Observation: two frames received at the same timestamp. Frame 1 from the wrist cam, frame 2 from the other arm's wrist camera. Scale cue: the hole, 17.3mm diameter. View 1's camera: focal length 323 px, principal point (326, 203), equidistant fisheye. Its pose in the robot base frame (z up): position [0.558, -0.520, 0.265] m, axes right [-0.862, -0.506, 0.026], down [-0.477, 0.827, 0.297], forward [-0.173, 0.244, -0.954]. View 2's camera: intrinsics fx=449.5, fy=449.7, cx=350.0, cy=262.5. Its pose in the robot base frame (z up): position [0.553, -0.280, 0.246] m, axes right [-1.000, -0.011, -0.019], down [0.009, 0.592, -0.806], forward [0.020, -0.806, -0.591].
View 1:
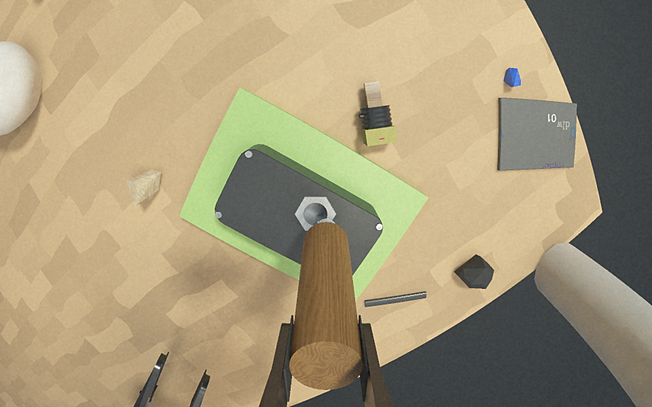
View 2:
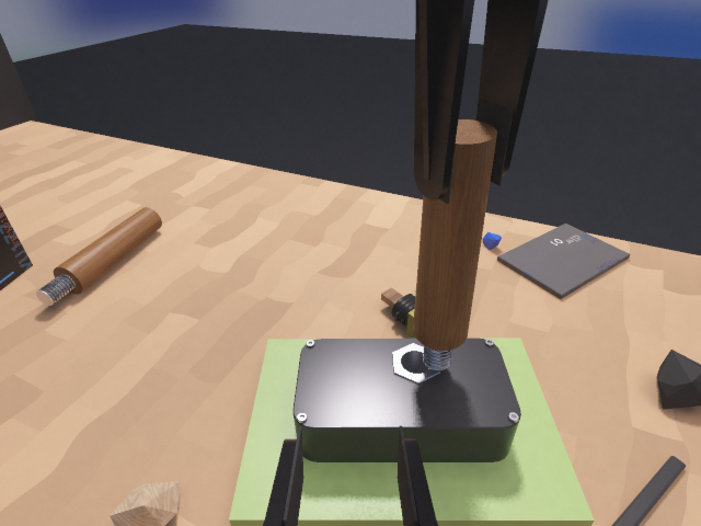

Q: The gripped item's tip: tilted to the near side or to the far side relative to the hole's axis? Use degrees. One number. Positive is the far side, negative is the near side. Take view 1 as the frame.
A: 0
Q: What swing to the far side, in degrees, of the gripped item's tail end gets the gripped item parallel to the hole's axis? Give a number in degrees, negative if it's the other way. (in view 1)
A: 0
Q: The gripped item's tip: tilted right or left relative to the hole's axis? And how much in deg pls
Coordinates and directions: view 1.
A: 2 degrees right
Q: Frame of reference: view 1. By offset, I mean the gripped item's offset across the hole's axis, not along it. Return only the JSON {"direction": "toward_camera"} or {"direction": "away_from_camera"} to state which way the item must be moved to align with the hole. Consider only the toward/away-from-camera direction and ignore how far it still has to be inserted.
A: {"direction": "toward_camera"}
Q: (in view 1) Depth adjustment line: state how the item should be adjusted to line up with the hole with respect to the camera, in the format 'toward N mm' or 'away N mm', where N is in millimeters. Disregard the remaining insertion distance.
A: toward 9.0 mm
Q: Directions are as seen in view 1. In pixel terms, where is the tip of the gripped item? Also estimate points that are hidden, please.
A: (326, 228)
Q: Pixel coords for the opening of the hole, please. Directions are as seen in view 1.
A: (315, 214)
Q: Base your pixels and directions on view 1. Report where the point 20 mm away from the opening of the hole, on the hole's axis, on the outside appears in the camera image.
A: (315, 224)
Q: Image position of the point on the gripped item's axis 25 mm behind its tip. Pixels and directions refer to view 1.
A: (326, 243)
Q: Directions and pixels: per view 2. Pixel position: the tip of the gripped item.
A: (436, 360)
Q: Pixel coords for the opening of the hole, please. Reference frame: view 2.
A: (415, 361)
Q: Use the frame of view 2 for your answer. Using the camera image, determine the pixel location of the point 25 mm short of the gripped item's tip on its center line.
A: (440, 328)
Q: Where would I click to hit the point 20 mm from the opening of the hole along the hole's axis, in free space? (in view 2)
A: (418, 337)
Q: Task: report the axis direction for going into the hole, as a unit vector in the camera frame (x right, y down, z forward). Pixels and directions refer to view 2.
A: [0.02, 0.81, 0.59]
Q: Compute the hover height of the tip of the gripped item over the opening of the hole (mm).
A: 5.4
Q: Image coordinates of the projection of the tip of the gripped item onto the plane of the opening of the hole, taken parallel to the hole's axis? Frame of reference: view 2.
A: (435, 367)
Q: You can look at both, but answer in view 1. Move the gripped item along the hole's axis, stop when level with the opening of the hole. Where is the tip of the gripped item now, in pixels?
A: (325, 225)
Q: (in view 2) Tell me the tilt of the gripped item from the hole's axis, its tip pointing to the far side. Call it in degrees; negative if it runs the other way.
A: +1
